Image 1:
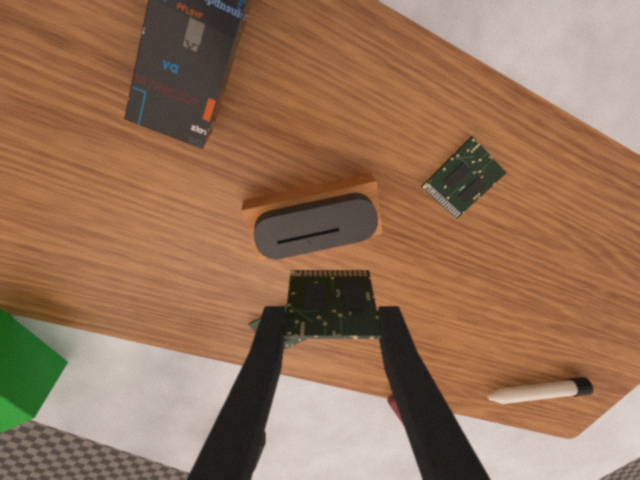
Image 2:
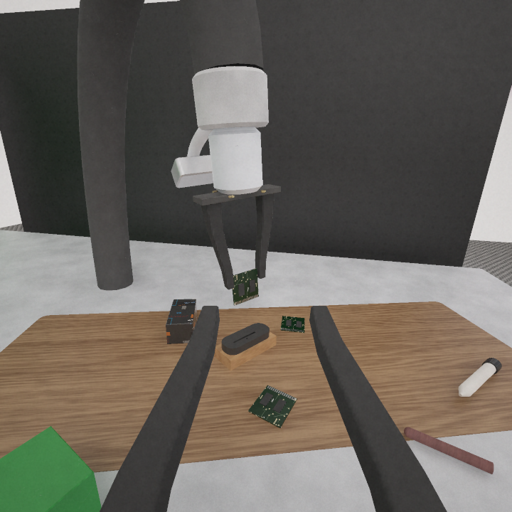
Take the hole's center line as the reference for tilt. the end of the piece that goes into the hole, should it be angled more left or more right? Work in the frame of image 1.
left
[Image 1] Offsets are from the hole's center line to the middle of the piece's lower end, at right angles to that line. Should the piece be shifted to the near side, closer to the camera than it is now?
No
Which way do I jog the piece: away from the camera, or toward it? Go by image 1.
away
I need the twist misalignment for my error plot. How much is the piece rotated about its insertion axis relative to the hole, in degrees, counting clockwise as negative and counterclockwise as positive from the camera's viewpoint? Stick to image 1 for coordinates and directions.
-10°
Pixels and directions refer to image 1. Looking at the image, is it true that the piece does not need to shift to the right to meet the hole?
Yes
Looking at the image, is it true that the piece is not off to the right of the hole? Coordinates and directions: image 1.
No
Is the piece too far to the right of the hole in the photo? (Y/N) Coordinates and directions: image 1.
Y
